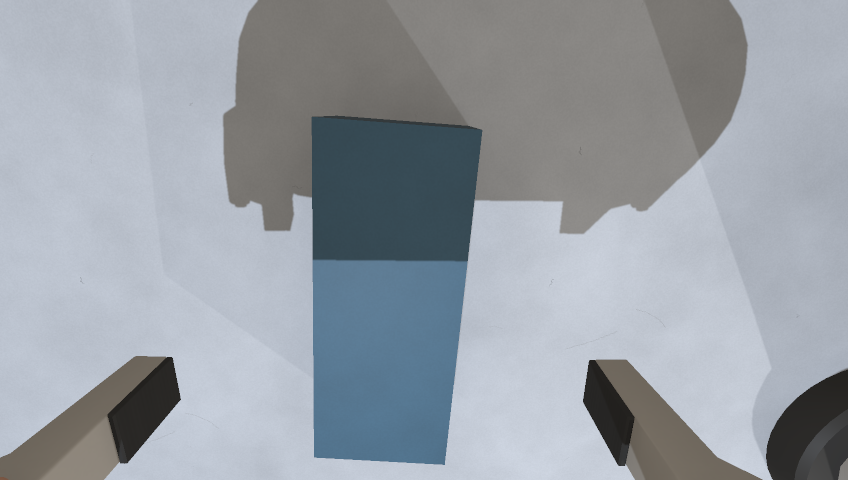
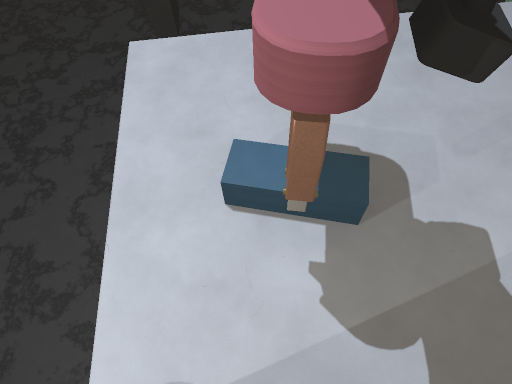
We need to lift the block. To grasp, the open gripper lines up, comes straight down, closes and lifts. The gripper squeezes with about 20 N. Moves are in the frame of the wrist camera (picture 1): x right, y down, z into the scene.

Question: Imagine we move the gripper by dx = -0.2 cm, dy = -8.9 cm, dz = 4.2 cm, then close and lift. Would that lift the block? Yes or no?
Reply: No

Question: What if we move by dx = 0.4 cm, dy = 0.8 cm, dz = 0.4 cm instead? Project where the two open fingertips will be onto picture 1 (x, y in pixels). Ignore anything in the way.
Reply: [201, 403] and [593, 405]
